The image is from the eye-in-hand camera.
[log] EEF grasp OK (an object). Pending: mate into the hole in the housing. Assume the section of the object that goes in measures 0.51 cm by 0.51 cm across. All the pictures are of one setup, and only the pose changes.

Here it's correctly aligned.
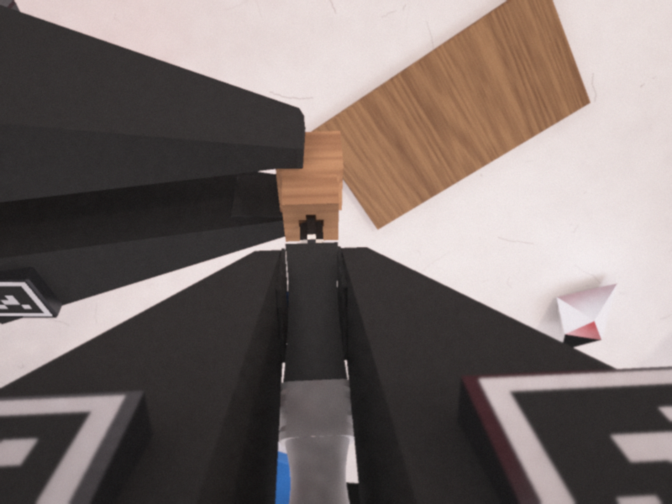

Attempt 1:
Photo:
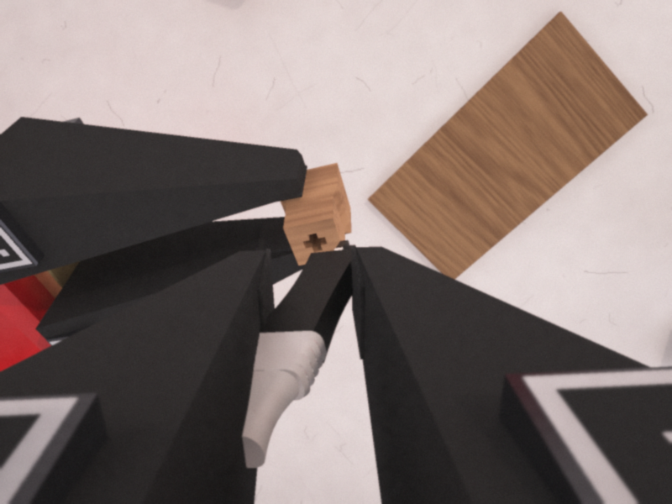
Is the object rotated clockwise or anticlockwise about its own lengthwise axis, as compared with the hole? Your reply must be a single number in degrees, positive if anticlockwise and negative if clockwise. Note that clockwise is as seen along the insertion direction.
1

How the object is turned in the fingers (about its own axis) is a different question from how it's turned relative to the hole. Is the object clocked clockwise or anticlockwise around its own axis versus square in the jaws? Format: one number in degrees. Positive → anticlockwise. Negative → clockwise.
13
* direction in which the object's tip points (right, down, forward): [0.27, -0.44, 0.86]

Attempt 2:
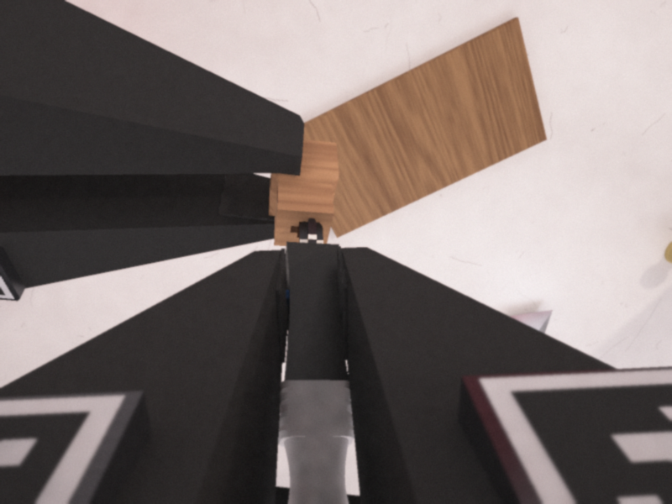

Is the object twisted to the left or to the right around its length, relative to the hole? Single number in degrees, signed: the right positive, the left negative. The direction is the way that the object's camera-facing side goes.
-1

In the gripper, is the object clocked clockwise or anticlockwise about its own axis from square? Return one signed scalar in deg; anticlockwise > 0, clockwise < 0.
-7
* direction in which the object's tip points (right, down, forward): [-0.06, -0.78, 0.62]

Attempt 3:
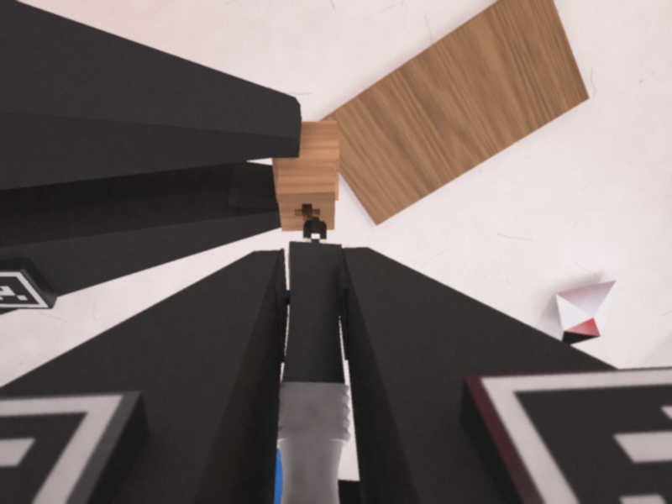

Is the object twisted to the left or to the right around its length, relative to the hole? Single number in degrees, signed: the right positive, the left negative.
6

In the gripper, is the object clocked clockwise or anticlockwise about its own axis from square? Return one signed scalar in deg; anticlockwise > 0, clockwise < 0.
-6
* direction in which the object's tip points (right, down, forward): [-0.02, -0.80, 0.60]

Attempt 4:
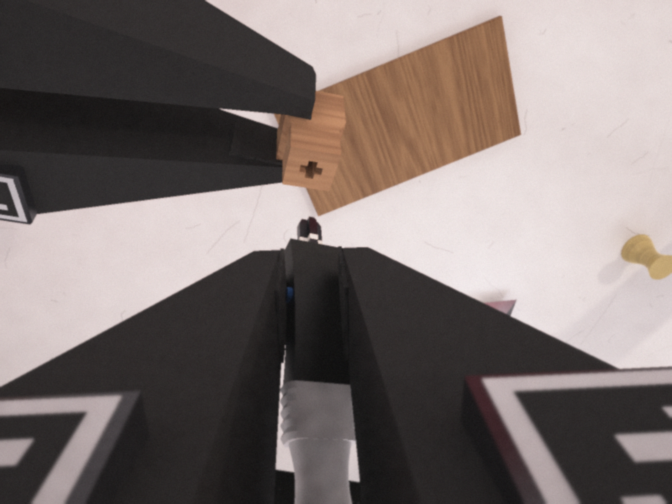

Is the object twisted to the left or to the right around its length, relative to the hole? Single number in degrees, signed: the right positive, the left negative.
8

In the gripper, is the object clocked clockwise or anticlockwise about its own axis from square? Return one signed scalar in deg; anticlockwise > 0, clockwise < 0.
-21
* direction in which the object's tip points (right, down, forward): [-0.08, -0.81, 0.59]

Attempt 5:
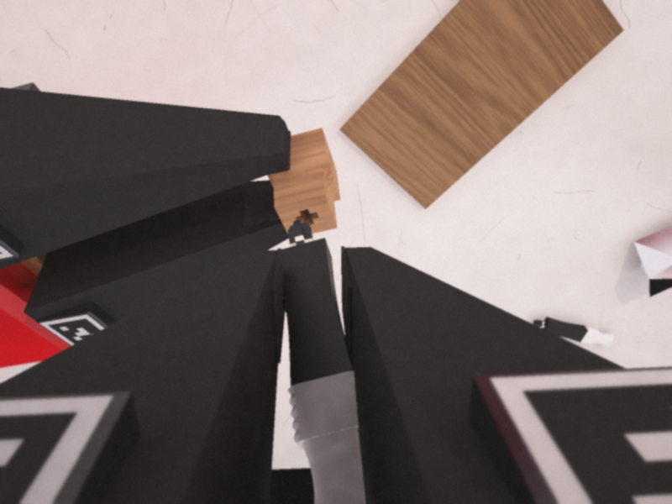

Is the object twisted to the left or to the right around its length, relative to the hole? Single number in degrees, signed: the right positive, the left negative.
2

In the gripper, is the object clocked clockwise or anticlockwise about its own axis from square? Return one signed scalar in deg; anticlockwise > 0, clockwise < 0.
12
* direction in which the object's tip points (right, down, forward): [-0.17, -0.76, 0.63]

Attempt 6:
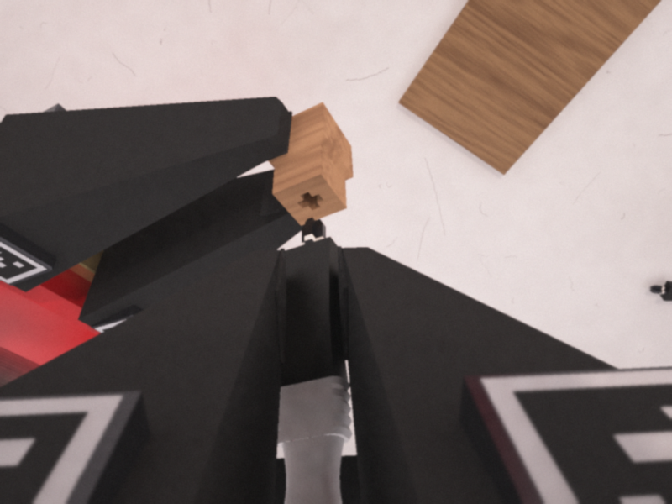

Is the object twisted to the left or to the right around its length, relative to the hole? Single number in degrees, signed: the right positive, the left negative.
3

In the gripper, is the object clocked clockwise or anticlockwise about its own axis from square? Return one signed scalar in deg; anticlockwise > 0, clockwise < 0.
25
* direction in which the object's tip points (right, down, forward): [-0.03, -0.79, 0.61]

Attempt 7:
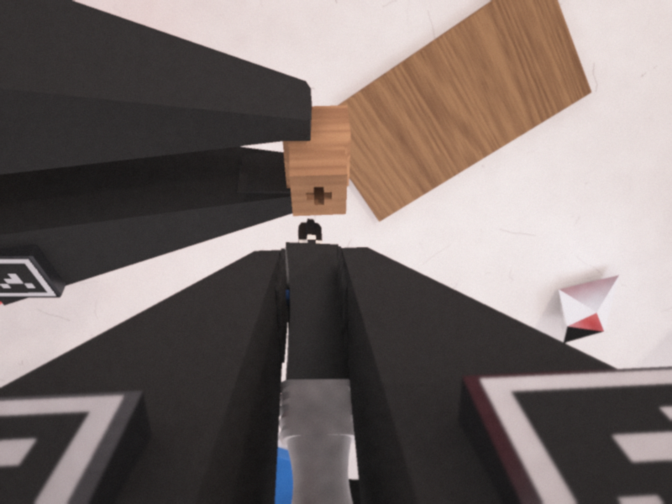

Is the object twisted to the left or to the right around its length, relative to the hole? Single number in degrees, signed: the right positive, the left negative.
8

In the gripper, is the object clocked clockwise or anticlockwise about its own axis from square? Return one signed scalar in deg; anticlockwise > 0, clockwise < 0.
-8
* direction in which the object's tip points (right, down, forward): [-0.07, -0.78, 0.63]
